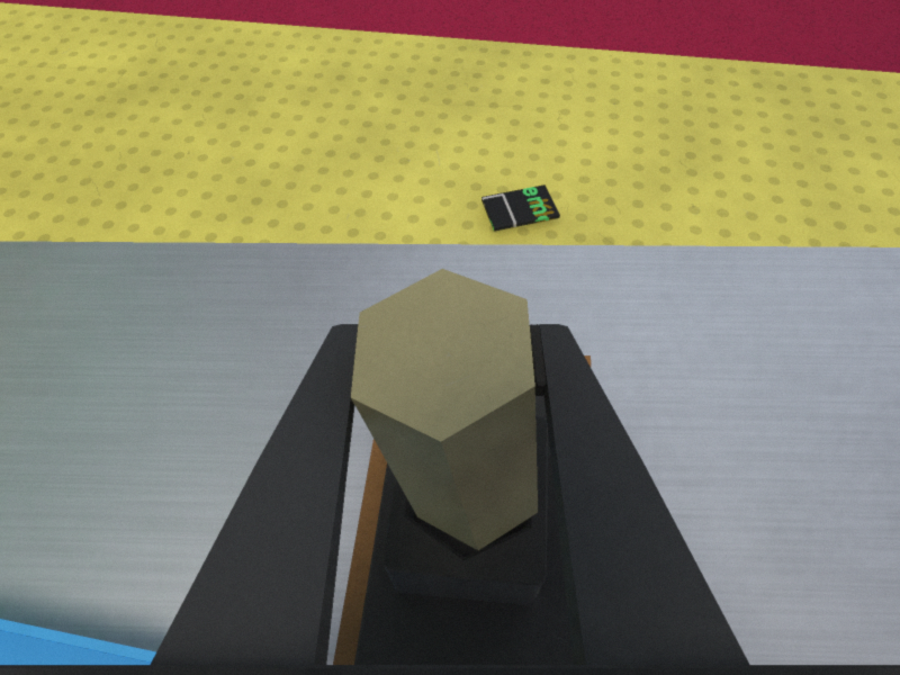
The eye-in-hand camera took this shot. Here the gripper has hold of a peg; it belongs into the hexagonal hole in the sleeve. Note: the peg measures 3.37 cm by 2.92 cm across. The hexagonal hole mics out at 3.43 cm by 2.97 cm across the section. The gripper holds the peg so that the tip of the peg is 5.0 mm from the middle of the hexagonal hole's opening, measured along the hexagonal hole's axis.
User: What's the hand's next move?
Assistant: Swing the peg's upper end 6 degrees to the right, pivoting on its tip. Roll it 6 degrees clockwise, as seen from its upper end. Move the peg 2 mm to the left. Then guide it straight in.

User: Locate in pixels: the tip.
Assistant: [476, 481]

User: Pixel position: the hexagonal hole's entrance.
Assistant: [470, 487]

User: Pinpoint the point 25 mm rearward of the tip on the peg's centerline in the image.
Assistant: [465, 440]

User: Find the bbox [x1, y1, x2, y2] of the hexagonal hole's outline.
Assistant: [409, 429, 528, 552]

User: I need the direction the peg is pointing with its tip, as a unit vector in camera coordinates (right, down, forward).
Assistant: [0.13, 0.55, 0.82]

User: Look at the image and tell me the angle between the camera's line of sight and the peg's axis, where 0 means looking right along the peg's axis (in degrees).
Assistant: 21

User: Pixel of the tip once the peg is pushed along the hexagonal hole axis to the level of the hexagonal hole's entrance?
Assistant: [476, 488]

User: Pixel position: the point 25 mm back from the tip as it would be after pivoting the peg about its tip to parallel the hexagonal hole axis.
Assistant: [478, 440]
